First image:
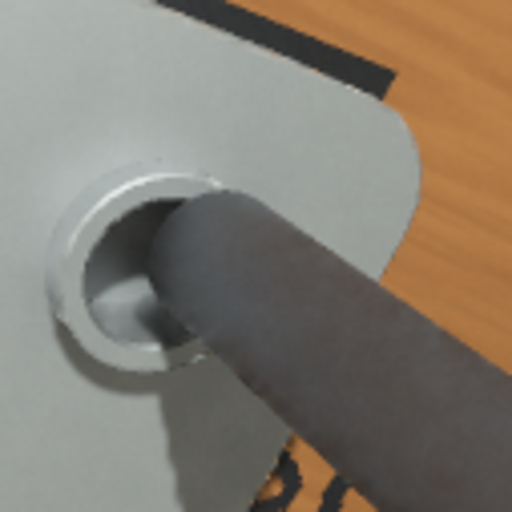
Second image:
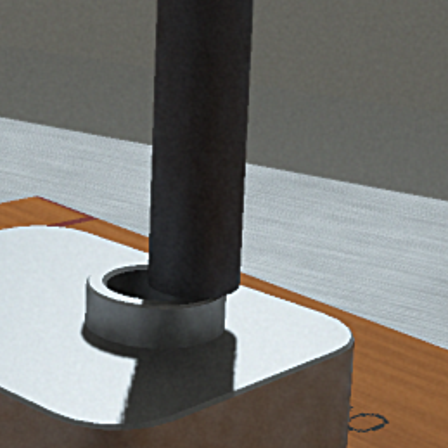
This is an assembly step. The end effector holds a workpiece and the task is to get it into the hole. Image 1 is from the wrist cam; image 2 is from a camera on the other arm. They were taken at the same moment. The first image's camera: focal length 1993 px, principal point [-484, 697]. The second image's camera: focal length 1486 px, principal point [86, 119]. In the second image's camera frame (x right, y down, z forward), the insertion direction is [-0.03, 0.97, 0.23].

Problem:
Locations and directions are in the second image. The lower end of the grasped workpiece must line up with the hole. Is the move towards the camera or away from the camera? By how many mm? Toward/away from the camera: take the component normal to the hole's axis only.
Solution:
Away, 0.1 mm
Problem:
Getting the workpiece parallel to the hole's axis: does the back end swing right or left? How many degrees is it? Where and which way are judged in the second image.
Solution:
Right, 0.2 degrees
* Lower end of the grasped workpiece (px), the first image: [214, 257]
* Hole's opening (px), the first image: [161, 275]
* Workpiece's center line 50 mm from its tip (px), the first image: [415, 422]
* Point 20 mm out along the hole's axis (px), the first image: [224, 331]
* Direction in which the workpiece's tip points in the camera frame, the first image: [0.00, -0.45, 0.89]
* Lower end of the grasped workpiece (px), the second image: [193, 282]
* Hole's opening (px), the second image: [156, 281]
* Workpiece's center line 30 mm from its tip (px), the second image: [201, 78]
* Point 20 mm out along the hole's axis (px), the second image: [161, 147]
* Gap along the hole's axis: 0.2 mm
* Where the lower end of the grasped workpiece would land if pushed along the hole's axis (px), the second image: [193, 283]
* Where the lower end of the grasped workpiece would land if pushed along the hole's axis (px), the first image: [213, 256]
